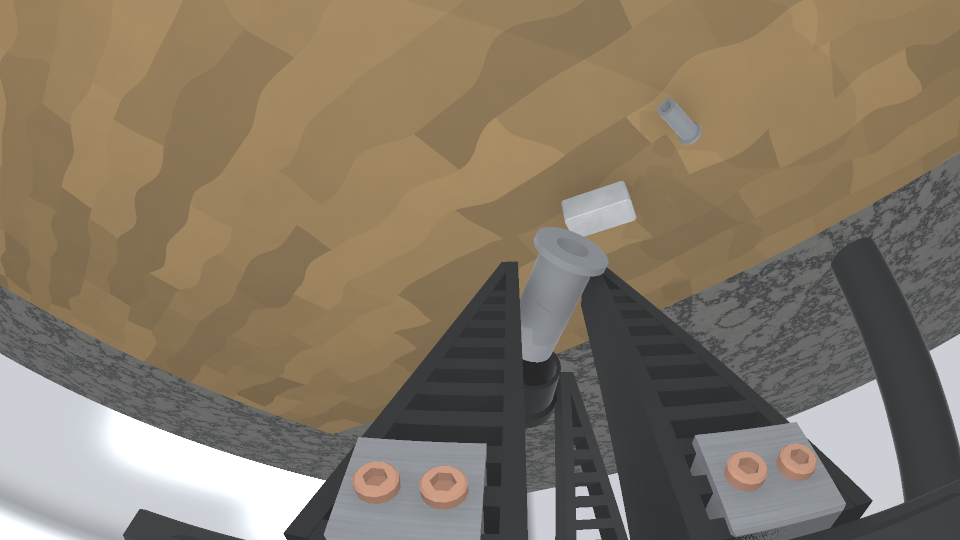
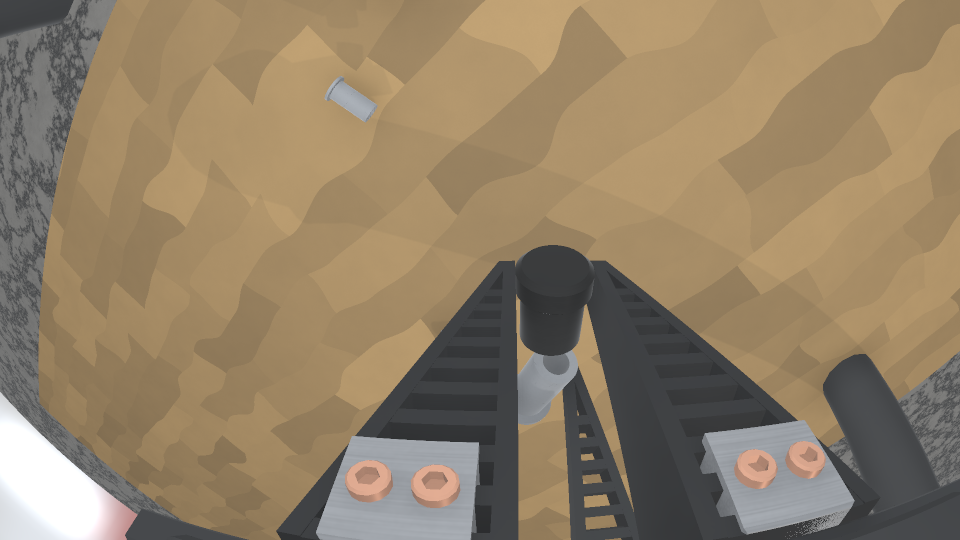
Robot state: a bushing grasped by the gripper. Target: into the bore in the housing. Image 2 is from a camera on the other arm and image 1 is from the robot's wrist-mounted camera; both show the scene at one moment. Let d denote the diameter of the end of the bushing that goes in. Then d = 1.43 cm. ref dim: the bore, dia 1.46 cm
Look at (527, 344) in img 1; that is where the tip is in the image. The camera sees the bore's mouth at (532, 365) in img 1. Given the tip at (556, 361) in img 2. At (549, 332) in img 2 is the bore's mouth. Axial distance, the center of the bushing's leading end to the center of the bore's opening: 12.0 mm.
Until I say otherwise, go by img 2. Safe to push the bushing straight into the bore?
Not yet. Swing the bushing's back end 17.3 deg right and 11.5 deg to the near side, pivoting on its tip. Move the bushing 2.8 mm left. Then slide it straight in.
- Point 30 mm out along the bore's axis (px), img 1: (545, 300)
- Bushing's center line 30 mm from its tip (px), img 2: (526, 397)
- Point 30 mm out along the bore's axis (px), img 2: (543, 394)
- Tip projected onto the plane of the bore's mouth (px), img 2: (559, 334)
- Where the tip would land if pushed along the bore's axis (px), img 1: (524, 367)
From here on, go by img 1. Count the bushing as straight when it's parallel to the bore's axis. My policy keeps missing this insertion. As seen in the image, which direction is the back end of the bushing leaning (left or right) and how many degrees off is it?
Right, 12.6 degrees
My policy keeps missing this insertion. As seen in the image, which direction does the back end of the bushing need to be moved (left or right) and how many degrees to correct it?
Left, 12.6 degrees
